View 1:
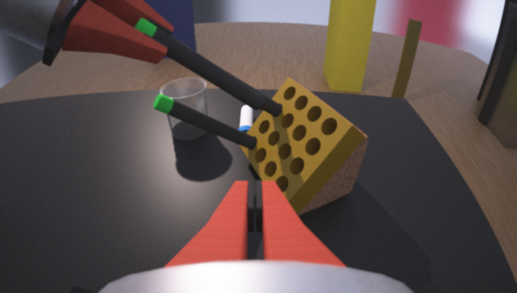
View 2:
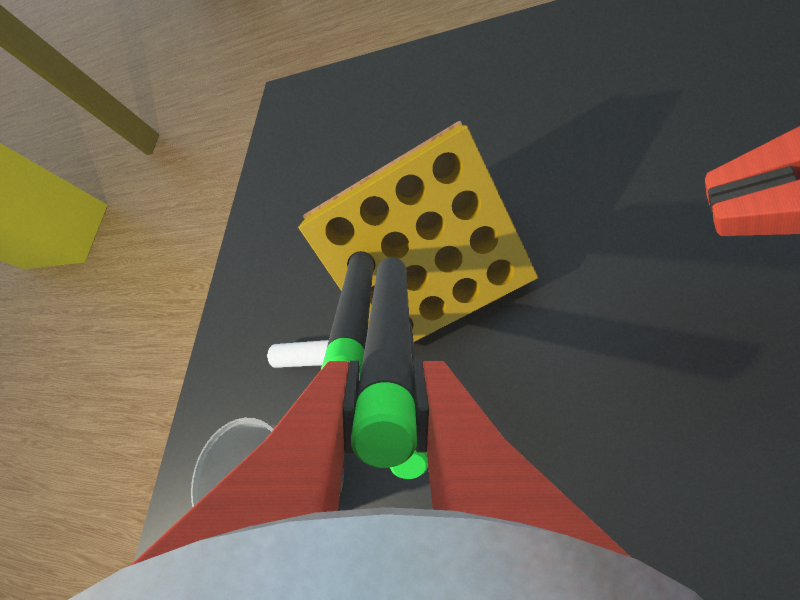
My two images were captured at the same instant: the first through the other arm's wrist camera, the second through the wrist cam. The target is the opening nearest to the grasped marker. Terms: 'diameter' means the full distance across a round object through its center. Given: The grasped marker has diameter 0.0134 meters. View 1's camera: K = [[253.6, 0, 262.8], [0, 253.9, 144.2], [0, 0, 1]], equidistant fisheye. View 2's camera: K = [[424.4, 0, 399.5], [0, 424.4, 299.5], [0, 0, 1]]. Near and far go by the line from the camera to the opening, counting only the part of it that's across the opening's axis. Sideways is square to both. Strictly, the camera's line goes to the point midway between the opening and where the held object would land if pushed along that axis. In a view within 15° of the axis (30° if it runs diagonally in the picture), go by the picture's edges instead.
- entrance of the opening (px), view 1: [287, 120]
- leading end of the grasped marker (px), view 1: [270, 111]
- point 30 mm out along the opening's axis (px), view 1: [265, 107]
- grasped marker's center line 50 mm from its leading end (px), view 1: [229, 84]
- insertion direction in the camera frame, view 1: [0.69, 0.31, 0.66]
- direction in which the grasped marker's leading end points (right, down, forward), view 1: [0.66, 0.35, 0.67]
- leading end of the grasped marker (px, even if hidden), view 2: [392, 261]
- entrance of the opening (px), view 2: [395, 245]
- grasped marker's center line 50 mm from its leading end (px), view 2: [390, 296]
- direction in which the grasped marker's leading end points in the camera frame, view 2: [0.00, -0.36, 0.93]
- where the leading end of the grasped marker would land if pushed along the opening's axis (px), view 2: [391, 249]
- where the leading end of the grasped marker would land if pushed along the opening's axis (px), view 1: [285, 120]
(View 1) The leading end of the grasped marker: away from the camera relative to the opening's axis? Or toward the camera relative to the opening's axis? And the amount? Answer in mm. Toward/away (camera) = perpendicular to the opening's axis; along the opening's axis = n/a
away, 2.8 mm
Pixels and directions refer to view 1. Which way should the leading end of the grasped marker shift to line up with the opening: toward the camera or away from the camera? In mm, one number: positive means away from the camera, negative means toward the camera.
-2.8
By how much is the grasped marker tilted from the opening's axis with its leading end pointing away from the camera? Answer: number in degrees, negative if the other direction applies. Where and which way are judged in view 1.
0
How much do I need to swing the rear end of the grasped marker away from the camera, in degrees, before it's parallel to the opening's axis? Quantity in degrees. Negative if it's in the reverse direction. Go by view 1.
0
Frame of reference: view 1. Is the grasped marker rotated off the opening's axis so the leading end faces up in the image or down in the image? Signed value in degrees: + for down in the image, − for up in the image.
3
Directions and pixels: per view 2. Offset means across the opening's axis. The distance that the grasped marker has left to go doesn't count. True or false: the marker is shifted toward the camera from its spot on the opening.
False
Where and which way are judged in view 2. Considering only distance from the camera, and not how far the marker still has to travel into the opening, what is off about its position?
It is too far from the camera
